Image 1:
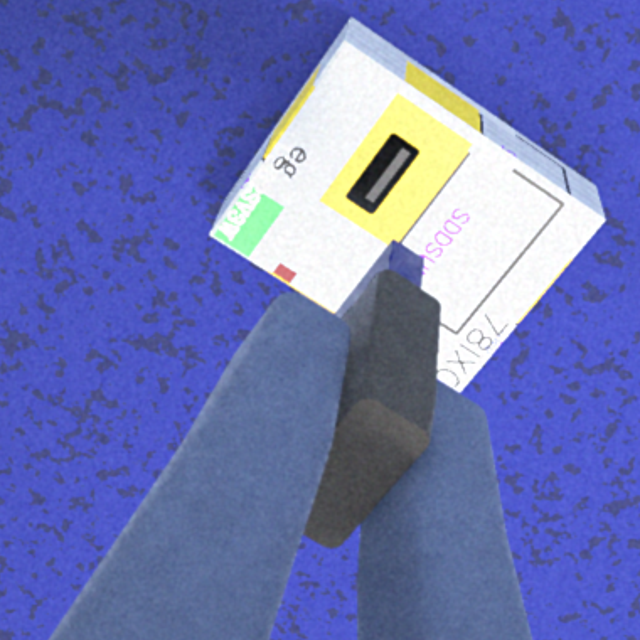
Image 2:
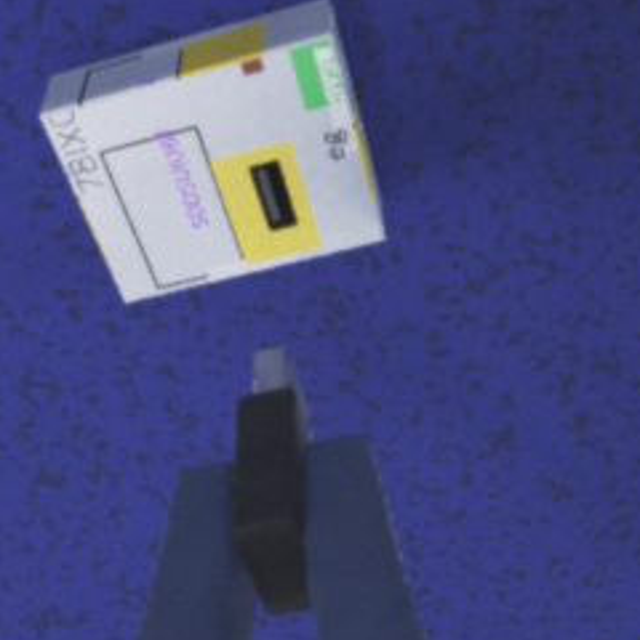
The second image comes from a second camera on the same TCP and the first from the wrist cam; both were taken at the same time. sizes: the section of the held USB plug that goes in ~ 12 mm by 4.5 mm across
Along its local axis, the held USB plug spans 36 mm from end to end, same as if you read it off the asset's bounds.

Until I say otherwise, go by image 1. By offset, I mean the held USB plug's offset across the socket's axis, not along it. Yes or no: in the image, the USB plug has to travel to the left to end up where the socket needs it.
Yes
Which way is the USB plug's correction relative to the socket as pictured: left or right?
Left
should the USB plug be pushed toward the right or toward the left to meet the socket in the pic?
toward the left
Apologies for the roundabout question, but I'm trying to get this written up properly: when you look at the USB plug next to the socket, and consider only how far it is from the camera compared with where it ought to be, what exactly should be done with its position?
Move it farther from the camera
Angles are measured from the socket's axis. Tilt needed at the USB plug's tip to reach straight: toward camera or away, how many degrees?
Away, 2°
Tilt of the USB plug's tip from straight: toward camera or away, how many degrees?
Toward, 2°
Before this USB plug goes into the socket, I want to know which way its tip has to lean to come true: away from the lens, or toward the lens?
Away from the lens
